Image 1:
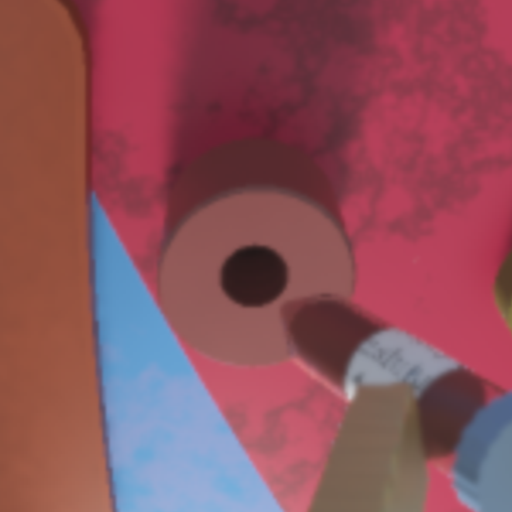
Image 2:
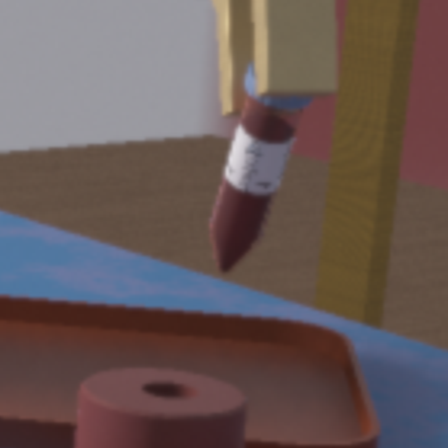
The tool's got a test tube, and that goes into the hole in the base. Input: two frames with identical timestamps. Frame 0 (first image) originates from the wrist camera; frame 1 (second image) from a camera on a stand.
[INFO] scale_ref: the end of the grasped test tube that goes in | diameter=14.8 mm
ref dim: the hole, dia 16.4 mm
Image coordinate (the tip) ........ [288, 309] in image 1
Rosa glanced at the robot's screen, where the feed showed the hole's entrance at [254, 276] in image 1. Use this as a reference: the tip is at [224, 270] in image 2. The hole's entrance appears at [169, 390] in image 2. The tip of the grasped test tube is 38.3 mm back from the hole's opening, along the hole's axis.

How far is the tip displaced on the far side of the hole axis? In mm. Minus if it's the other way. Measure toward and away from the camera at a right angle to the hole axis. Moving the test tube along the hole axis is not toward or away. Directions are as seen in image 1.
-10.9
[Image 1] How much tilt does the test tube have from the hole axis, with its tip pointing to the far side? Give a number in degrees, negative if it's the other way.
4.7
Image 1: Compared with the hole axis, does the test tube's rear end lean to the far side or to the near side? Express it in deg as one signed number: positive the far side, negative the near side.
-4.7
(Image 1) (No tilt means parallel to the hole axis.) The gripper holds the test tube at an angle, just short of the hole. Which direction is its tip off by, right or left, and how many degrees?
Left, 24.5 degrees
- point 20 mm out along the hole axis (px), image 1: [257, 317]
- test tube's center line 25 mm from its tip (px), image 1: [358, 355]
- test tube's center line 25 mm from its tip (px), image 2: [245, 200]
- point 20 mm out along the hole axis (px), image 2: [176, 324]
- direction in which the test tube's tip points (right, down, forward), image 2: [-0.10, 0.77, 0.63]
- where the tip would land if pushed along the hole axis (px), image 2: [211, 398]
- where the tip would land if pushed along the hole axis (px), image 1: [276, 230]
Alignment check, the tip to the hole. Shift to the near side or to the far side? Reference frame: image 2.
far side
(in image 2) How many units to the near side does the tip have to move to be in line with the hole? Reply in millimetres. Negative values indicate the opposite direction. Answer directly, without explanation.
-4.1
